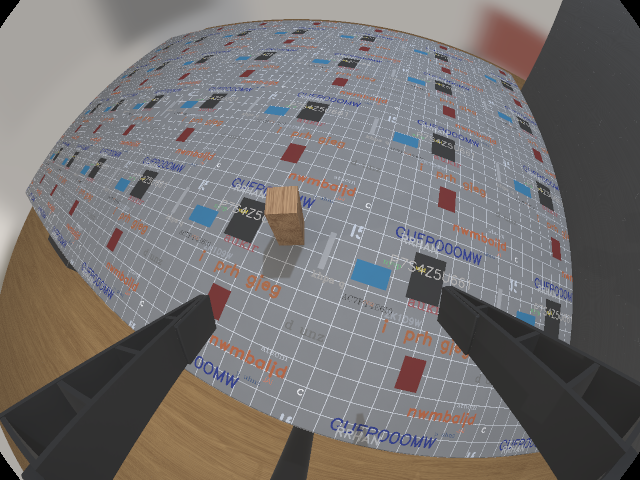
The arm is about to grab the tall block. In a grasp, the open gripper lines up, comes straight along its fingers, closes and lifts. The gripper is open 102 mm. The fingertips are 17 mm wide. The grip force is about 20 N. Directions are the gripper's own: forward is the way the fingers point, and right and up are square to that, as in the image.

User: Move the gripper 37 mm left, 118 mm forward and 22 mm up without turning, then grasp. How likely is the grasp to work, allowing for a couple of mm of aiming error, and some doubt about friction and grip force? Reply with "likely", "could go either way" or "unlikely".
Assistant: could go either way

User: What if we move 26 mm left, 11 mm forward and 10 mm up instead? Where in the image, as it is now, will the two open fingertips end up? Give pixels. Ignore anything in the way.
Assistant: (175, 281) and (380, 279)

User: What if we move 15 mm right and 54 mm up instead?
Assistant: (228, 185) and (476, 181)

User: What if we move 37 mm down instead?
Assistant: (229, 372) and (426, 366)

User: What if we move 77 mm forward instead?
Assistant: (256, 263) and (393, 258)

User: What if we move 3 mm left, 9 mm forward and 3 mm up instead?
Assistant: (215, 298) and (427, 291)

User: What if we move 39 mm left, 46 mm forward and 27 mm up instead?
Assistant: (183, 238) and (343, 231)

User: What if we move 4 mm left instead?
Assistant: (206, 311) and (431, 305)

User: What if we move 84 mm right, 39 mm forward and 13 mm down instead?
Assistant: (380, 298) and (508, 282)
